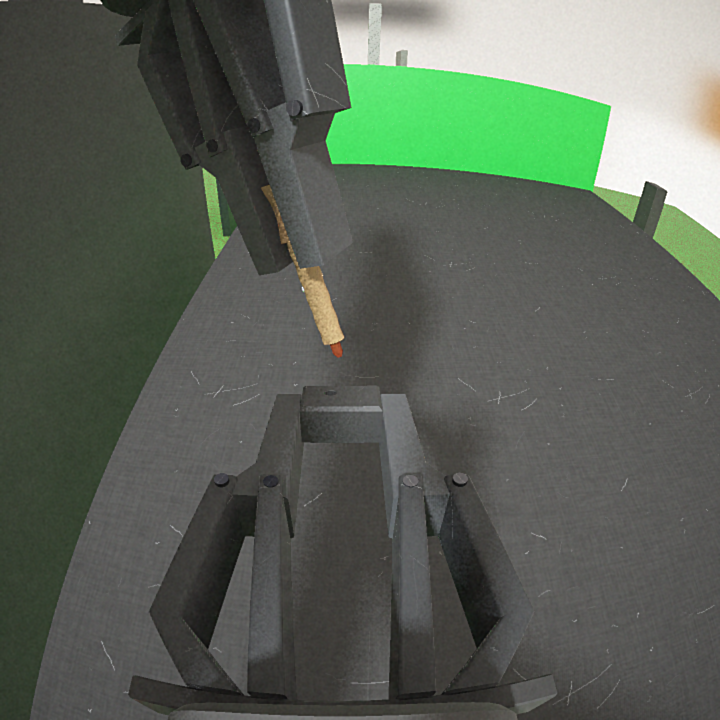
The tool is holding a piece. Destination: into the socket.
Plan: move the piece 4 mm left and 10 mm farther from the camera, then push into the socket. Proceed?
Not yet. That move goes the wrong way. Tilt the piece's back end 17° right and 2° farther from the camera, pivoting on its tip. Shift the piece 4 mm left and 10 mm closer to the camera. Then slide it straight in.
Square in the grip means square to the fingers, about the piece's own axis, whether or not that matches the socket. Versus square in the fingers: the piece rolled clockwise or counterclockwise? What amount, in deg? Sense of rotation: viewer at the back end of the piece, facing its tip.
Hard to tell from this view: probably between 6° clockwise and 36° counterclockwise. I'd look again from closer, or from another side.
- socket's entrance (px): x=330, y=392
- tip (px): x=339, y=356
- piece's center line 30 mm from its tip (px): x=314, y=287
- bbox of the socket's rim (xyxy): [324, 390, 336, 395]
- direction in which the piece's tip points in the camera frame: [0.28, 0.83, 0.47]
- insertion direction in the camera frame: [-0.01, 0.90, 0.45]
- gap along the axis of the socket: 11 mm
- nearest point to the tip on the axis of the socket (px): x=330, y=368
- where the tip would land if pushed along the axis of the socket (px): x=339, y=380
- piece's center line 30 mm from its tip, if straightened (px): x=339, y=282
